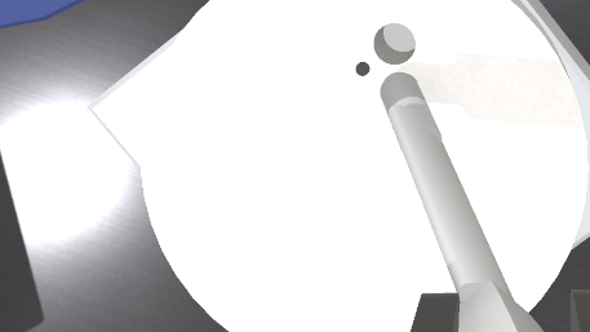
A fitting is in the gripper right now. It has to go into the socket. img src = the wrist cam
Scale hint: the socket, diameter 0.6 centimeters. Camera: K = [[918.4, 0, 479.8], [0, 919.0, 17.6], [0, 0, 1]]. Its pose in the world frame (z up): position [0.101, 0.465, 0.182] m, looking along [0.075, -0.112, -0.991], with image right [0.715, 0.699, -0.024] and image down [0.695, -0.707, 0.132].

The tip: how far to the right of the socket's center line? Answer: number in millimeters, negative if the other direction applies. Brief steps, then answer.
Tip at (397, 85), socket at (394, 44)
Gap along the axis ≈ 1.2 mm
Pushed straight in, it lands at (398, 83)
Its miss has a component of 3.2 px right
Scale that way ≈ 7.01 px/mm
Offset = 3.2 / 7.01 = 0.5 mm
Answer: 0.5

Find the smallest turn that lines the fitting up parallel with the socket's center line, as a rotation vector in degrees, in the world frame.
[-2, -29, 0]

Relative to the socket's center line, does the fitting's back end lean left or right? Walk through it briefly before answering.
Tip at (397, 85)
30 mm back along its center line: (456, 226)
If it were straight, that would be at (365, 141)
The difference has a component of 86.6 px right
At about 8.92 px/mm, that's 86.6 / 8.92 = 9.7 mm
Its back end leans asin(9.7 / 30) = 19° that way, so its tip points left
Answer: Right

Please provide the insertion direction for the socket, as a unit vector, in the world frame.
[0.00, 0.00, -1.00]

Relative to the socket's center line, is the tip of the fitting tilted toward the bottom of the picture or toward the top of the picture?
Up

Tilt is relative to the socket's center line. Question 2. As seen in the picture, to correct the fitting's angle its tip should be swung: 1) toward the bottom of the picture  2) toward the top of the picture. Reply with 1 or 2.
1

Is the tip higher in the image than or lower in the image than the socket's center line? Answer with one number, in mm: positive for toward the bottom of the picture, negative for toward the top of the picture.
5.7

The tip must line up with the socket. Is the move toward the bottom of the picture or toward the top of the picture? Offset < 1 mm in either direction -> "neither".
Up

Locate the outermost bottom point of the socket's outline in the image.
(394, 64)

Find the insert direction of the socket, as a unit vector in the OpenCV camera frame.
[0.02, -0.13, 0.99]

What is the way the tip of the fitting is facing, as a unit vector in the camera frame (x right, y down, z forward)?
[-0.30, -0.48, 0.82]

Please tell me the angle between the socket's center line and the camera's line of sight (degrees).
11

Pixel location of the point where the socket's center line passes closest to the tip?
(393, 45)
